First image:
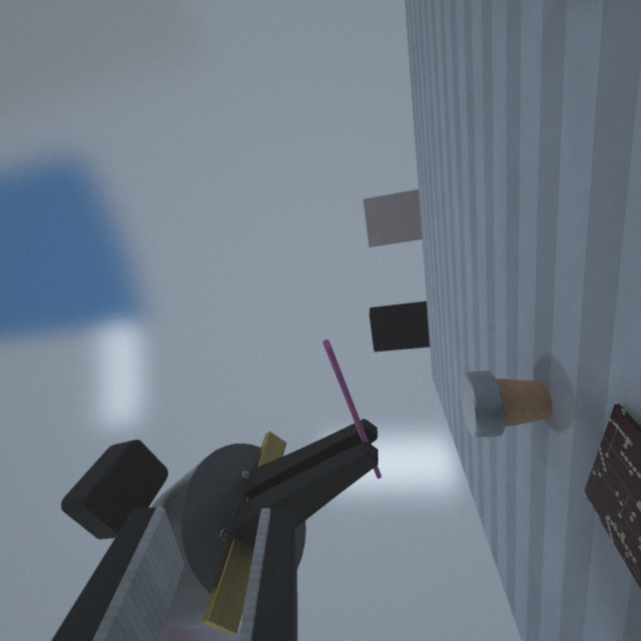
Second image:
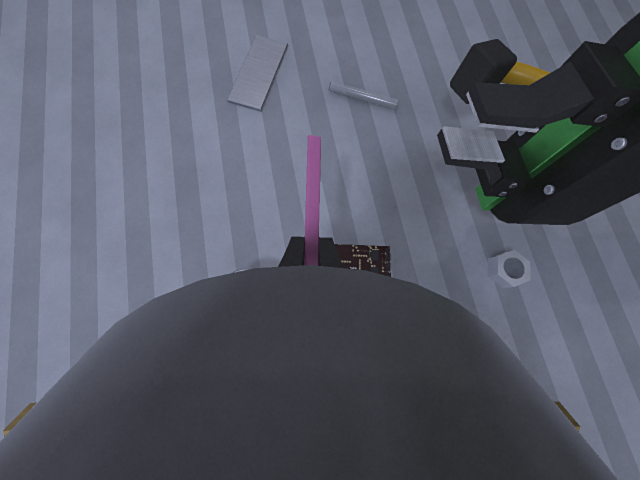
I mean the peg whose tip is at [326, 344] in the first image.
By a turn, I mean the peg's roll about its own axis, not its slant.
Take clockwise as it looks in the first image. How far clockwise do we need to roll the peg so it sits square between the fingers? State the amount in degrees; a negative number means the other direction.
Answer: 18
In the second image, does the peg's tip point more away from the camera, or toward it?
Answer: Away
